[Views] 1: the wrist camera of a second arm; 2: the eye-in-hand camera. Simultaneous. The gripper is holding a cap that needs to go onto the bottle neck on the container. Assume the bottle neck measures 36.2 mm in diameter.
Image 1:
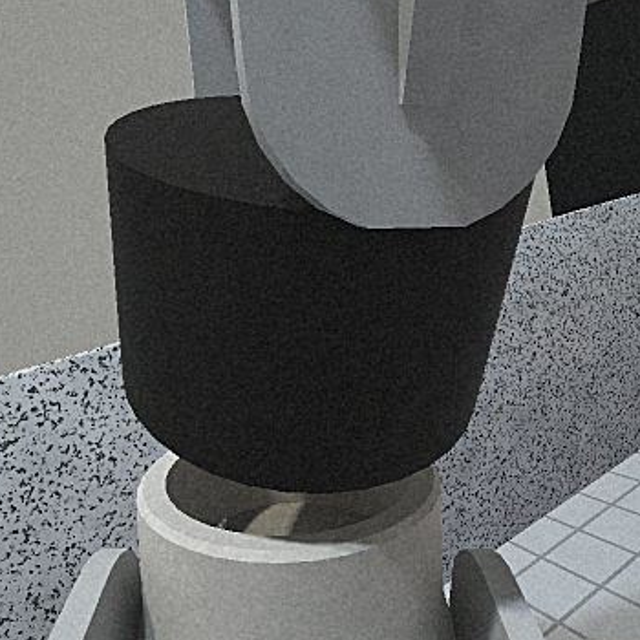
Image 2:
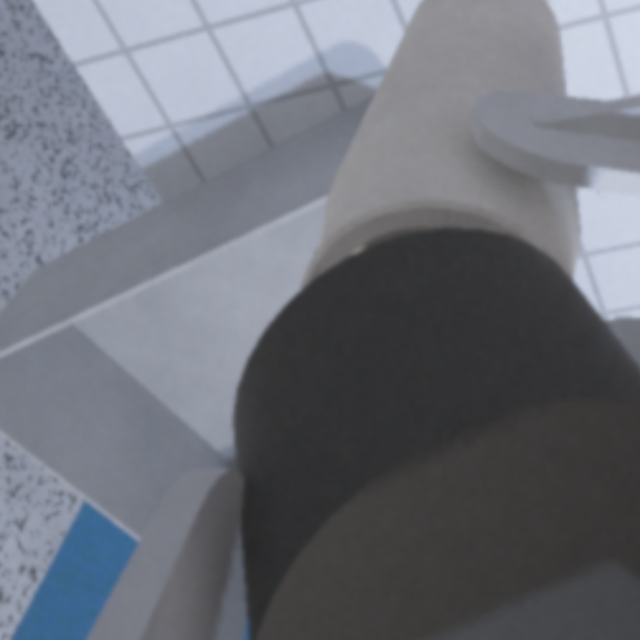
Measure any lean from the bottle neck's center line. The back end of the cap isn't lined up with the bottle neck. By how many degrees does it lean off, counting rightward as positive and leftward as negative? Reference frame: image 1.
+6°
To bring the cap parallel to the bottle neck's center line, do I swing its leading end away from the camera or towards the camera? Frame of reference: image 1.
towards
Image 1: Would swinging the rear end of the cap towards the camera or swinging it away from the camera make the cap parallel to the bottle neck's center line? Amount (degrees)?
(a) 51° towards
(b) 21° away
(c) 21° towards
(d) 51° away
b
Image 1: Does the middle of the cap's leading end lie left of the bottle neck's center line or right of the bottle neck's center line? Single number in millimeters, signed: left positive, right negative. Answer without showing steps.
-1.9
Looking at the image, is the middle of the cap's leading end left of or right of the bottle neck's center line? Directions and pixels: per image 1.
right
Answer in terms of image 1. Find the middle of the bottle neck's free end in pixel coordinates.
(288, 468)
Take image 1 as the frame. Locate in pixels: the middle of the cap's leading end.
(300, 358)
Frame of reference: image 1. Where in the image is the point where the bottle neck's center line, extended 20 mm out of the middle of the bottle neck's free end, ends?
(282, 306)
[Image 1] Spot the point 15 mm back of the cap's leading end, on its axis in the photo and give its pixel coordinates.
(310, 245)
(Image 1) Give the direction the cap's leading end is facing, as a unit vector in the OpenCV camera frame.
[-0.07, 0.90, 0.44]
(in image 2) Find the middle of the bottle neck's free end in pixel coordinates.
(436, 325)
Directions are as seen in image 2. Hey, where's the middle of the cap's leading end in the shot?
(425, 389)
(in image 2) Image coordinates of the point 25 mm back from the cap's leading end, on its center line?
(501, 585)
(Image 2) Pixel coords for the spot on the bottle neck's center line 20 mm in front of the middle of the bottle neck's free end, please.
(415, 447)
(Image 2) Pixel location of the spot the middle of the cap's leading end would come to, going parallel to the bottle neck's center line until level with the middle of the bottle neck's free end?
(438, 313)
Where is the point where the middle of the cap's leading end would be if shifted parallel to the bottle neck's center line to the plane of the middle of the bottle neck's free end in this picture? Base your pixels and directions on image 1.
(304, 466)
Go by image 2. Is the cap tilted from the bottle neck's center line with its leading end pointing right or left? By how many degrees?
left, 22°
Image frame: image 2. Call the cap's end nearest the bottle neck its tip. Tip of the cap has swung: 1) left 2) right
1
